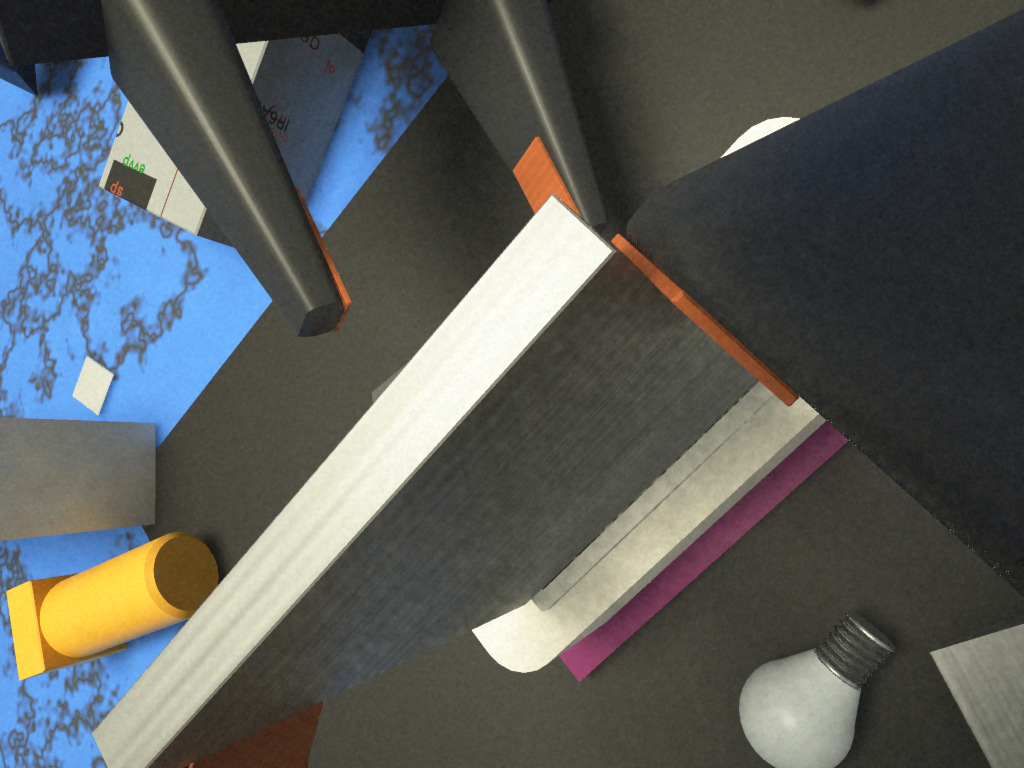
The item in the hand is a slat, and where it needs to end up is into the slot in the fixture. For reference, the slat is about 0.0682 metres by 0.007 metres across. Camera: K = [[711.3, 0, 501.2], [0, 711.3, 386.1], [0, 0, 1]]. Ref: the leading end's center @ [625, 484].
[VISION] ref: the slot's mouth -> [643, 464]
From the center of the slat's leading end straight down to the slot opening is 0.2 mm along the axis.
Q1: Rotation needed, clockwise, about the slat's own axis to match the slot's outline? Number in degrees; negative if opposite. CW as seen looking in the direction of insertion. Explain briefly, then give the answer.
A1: Across its leading end, its midline runs from [614, 471] to [637, 496]
Matched to the slot, that would run from [614, 471] to [637, 496]
So it's rolled about 0°
So: 0

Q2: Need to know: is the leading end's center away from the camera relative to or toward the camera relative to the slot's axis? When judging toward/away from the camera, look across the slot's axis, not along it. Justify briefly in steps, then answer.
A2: Leading end at [625, 484], slot at [643, 464]
Gap along the axis ≈ 0.2 mm
Pushed straight in, it lands at [625, 484]
Its miss has a component of 20.6 px away from the camera
Scale that way ≈ 4.8 px/mm
Offset = 20.6 / 4.8 = 4.3 mm
So: away

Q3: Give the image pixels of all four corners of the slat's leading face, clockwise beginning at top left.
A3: [506, 578], [735, 351], [762, 375], [526, 604]

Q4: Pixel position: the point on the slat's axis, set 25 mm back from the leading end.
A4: [584, 490]
